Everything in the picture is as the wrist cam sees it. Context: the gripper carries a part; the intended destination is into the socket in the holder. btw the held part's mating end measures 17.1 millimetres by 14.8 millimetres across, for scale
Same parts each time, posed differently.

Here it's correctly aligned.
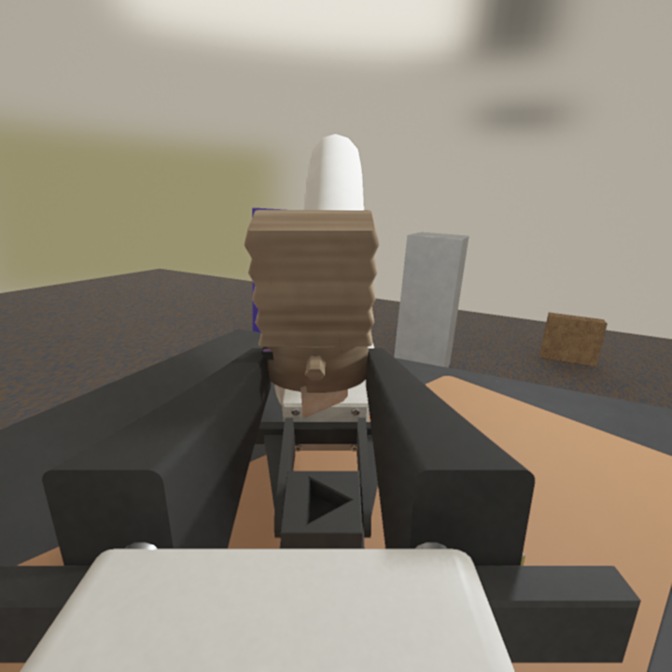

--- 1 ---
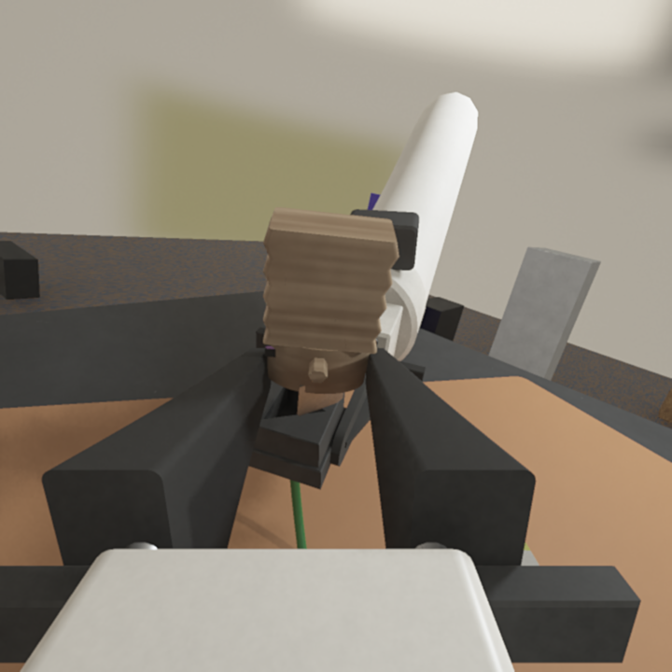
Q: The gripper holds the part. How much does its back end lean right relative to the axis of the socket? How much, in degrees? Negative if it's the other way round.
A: +4

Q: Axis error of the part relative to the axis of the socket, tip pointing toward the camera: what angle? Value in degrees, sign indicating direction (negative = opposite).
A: -1

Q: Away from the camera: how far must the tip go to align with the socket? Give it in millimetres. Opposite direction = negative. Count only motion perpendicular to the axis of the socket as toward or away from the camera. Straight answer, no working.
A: +8.0

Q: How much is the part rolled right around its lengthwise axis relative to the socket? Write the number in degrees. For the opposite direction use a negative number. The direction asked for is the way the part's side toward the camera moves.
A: +18

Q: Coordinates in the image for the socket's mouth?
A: [291, 401]

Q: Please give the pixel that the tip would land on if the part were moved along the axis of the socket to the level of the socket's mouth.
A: [312, 417]

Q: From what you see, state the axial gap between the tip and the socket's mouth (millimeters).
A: 8.8 mm

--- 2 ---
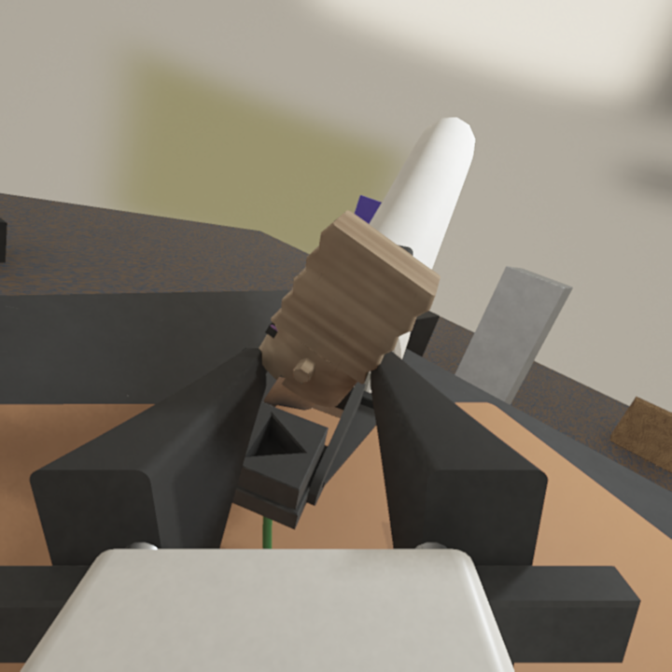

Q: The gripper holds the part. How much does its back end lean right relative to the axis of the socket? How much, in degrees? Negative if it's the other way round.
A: +20

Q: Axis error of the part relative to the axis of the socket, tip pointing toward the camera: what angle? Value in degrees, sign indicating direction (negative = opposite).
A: -3

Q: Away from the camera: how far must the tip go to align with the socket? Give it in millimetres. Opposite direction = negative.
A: -2.1

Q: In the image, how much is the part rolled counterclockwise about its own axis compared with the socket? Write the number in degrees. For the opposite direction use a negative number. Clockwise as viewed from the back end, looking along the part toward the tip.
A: -1

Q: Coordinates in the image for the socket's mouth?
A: [273, 439]

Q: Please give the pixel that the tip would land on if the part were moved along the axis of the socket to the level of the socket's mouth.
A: [279, 435]

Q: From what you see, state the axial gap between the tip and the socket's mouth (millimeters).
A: 21.2 mm

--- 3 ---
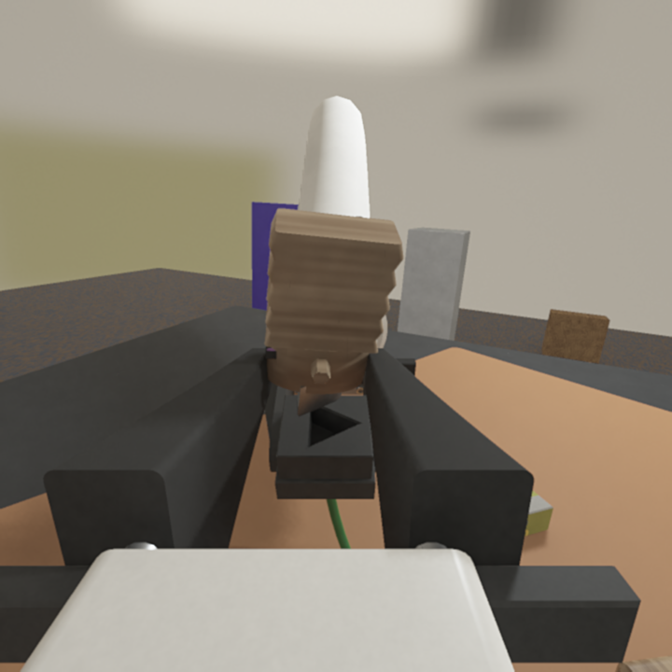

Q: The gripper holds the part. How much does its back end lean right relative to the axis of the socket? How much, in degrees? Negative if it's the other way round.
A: +8

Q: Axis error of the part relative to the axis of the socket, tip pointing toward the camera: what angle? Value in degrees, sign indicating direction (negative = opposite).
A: -3

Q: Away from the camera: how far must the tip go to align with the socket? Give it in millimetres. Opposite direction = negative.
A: +2.0

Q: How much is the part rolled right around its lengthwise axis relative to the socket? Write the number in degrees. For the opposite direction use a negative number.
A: +4

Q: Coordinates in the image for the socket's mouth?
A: [325, 423]

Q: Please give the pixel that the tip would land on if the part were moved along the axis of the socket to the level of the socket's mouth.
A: [312, 427]

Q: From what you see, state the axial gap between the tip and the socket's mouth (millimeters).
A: 14.1 mm
